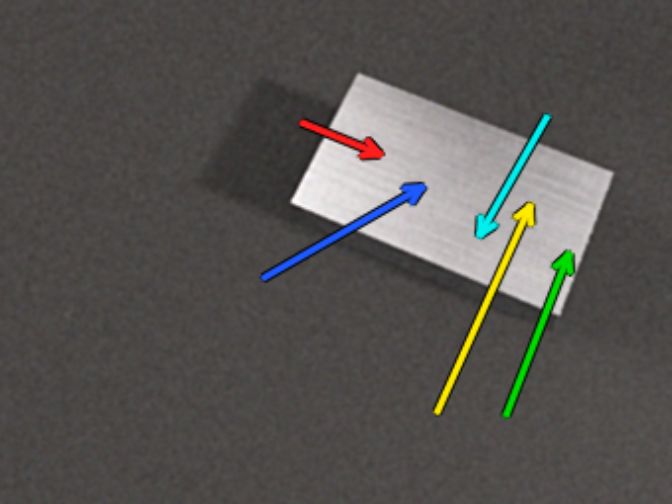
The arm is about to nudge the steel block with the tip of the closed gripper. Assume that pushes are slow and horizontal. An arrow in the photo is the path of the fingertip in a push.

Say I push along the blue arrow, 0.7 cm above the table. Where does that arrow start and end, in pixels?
From (264, 277) to (421, 187)

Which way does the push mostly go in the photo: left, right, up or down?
right

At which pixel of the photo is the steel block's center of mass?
(461, 209)

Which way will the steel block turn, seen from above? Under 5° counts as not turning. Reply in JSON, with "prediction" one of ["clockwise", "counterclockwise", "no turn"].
{"prediction": "clockwise"}
